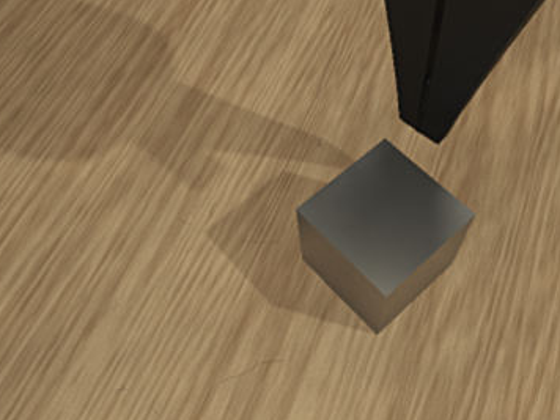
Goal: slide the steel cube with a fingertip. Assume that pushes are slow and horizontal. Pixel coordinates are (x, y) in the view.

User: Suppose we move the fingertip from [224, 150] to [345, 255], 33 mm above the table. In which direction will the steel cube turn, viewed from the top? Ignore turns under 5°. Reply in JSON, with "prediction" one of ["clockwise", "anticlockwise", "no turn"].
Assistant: {"prediction": "anticlockwise"}
